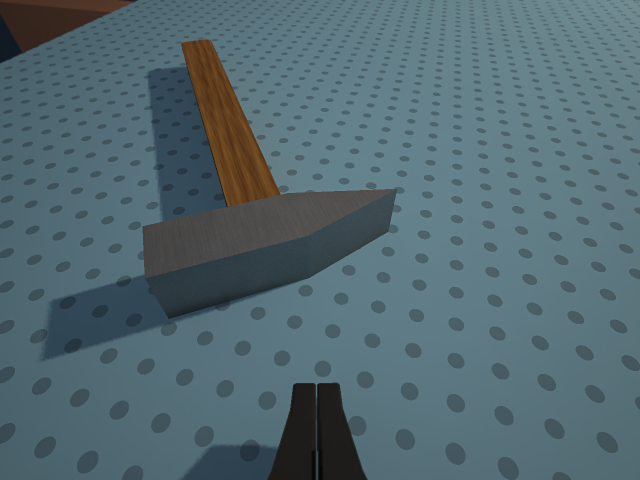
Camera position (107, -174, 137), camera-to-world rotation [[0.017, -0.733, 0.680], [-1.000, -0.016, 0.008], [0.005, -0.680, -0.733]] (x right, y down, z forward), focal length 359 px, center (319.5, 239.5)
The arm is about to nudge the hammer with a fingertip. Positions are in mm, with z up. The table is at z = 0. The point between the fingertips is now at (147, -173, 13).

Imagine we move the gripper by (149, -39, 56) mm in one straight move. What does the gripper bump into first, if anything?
Nothing

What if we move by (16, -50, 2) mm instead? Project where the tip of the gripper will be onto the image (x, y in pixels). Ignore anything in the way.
(459, 360)

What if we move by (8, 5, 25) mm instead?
(298, 348)

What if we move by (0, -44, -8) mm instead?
(446, 418)

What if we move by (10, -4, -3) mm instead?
(329, 381)

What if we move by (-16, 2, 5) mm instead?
(308, 459)
